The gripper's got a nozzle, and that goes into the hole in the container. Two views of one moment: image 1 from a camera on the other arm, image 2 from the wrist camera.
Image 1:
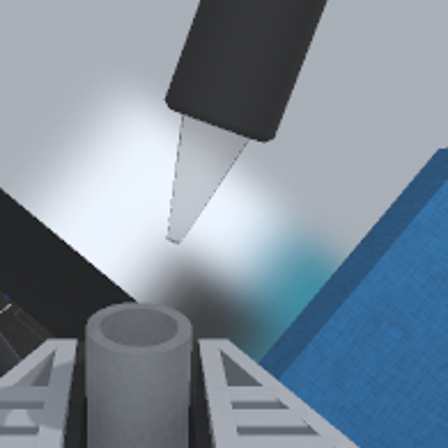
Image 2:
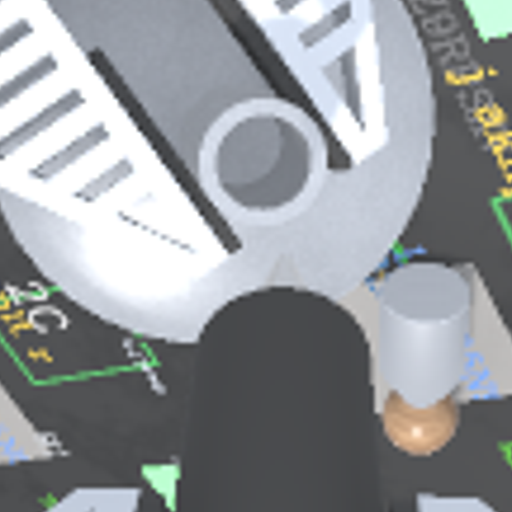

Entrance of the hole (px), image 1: [139, 326]
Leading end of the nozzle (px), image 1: [173, 241]
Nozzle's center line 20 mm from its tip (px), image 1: [220, 114]
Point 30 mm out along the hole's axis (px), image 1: [142, 116]
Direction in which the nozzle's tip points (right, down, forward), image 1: [-0.33, 0.93, 0.12]
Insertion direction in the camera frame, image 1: [-0.01, 0.97, 0.26]
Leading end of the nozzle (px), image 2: [285, 264]
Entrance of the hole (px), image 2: [263, 162]
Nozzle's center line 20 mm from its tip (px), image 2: [282, 367]
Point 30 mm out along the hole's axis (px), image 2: [320, 209]
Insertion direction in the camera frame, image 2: [-0.21, -0.11, 0.97]
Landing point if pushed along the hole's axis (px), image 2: [269, 246]
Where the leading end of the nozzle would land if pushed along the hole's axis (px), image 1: [171, 299]
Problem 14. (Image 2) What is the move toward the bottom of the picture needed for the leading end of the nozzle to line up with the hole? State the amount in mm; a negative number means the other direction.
-10
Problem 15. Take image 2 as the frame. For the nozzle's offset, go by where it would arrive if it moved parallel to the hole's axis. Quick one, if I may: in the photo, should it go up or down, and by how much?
Up, 10 mm
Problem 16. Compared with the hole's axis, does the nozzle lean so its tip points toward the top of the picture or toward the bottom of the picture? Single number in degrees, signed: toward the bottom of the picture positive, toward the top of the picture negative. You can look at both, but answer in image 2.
-16
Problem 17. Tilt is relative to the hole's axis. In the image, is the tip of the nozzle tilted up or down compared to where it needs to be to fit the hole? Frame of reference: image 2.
up
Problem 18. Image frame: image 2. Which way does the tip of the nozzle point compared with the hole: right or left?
Right
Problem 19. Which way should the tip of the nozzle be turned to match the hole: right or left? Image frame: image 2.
Left
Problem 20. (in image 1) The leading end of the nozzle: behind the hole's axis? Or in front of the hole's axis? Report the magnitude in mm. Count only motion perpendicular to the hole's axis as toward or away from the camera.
Behind, 9 mm
